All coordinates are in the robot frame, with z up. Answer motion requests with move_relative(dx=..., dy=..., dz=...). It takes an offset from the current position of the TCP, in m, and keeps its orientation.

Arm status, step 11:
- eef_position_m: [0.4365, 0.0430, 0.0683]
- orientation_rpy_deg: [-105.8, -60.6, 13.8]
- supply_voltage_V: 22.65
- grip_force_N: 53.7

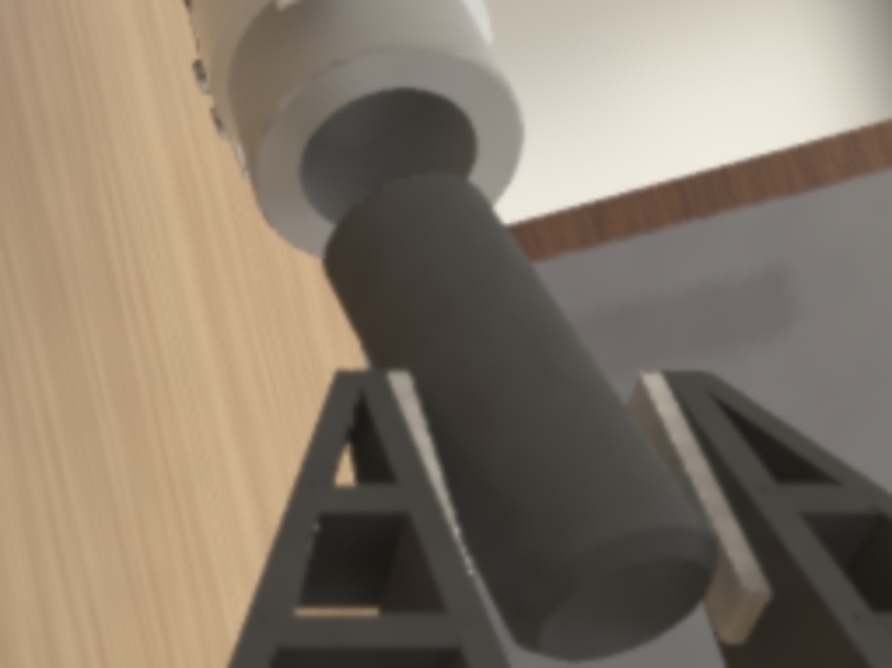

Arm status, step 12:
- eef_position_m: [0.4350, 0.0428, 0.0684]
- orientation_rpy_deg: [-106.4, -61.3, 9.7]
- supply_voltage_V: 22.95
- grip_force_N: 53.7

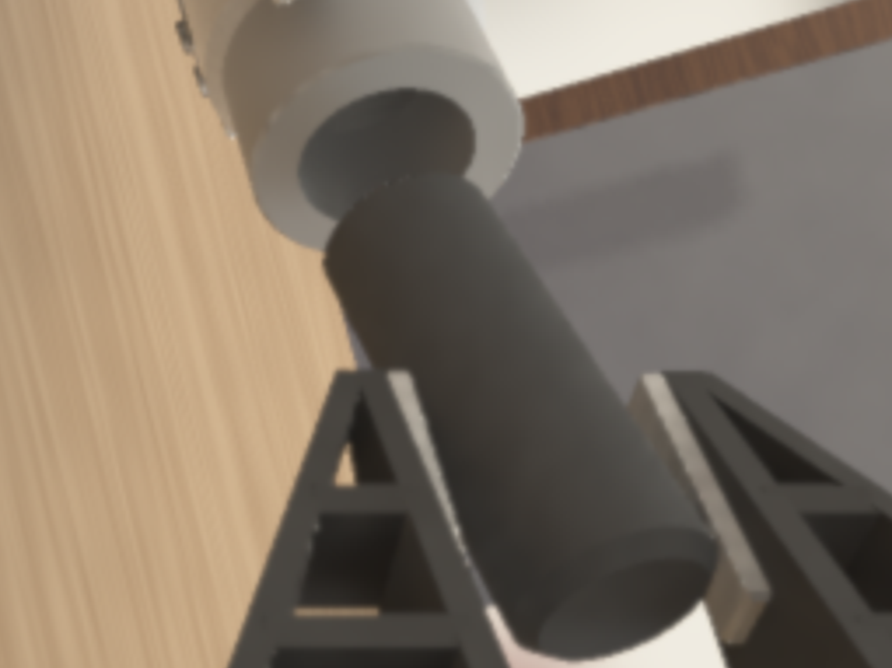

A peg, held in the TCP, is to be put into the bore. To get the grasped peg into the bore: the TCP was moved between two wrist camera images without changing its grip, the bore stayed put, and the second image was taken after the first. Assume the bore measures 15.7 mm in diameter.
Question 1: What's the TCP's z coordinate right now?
0.0684
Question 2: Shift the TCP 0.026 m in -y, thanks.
move_relative(dx=0.0000, dy=-0.0260, dz=0.0000)
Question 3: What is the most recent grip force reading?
53.7 N
